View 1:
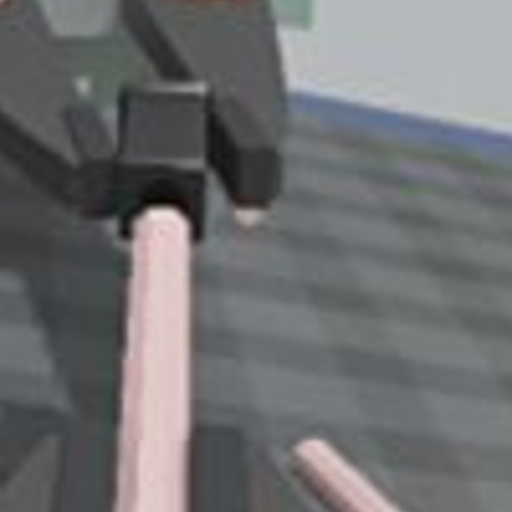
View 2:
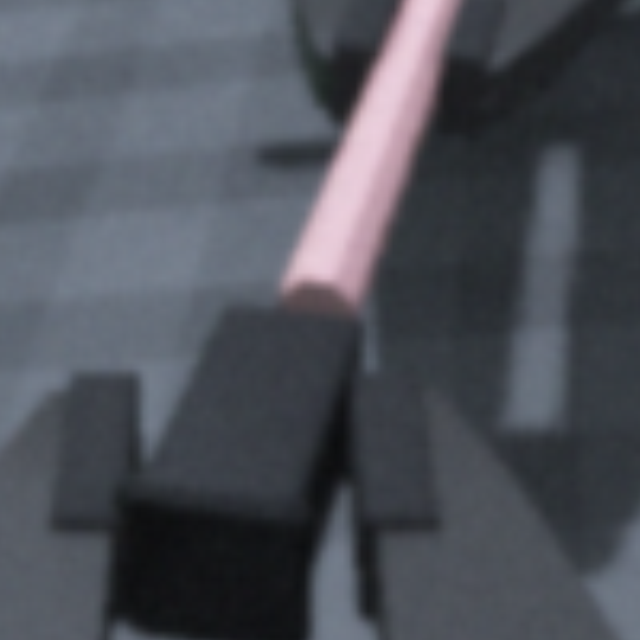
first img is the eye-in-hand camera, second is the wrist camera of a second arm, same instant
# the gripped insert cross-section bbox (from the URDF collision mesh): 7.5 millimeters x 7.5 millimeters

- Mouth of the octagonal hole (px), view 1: (162, 202)
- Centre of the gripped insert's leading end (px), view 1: (161, 232)
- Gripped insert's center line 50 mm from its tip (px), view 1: (154, 416)
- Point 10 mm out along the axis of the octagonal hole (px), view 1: (161, 231)
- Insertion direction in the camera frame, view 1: [0.02, -0.43, 0.90]
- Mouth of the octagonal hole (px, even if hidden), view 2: (293, 368)
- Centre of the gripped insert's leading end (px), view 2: (316, 312)
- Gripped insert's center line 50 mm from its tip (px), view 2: (396, 106)
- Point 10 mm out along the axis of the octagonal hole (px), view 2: (314, 315)
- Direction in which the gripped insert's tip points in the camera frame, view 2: [-0.23, 0.43, -0.87]
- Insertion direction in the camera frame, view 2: [-0.23, 0.43, -0.87]
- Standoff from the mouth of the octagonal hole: 10.6 mm
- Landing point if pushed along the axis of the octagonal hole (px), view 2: (294, 368)
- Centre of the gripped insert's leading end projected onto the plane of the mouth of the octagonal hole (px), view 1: (162, 202)
